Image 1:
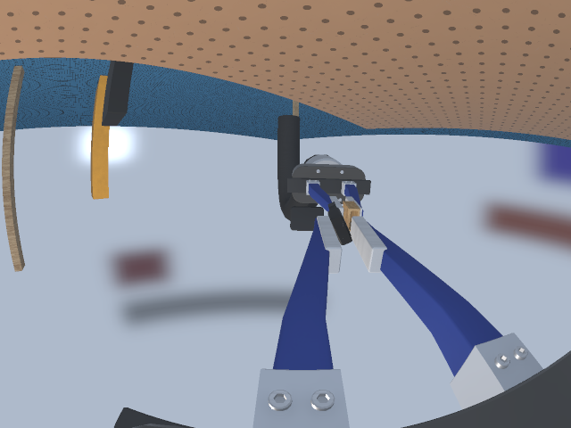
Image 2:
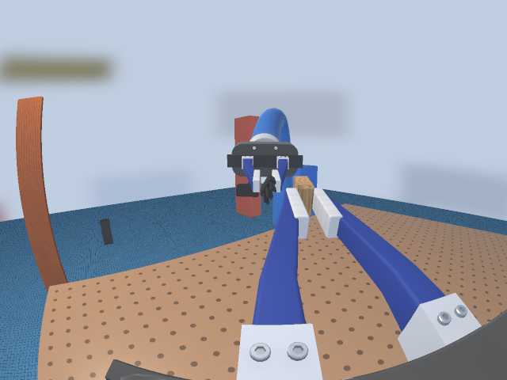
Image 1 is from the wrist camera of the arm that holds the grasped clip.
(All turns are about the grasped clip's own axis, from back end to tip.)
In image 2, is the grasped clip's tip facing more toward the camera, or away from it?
Toward
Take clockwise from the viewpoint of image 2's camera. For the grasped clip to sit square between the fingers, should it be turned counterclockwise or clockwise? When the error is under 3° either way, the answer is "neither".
Counterclockwise
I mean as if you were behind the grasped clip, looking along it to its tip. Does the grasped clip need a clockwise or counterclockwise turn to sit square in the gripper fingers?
Clockwise
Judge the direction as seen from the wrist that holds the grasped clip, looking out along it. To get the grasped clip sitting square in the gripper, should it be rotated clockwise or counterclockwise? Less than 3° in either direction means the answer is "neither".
Clockwise
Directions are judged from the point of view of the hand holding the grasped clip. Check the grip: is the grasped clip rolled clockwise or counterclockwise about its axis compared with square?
Counterclockwise
